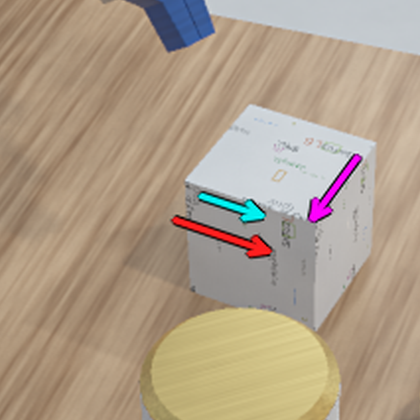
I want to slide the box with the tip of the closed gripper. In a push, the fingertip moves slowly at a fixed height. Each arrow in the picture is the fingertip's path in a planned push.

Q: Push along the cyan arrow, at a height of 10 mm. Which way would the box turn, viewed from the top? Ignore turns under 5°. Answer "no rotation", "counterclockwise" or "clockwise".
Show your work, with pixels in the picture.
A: The push goes from [201, 196] to [261, 215].
In the picture, it goes mostly right.
The center of mass is at [281, 218]. Projected to the push's height, it's at [281, 255].
The push's line passes above the center of mass.
Pushing right, above the center of mass, turns it clockwise.
Answer: clockwise
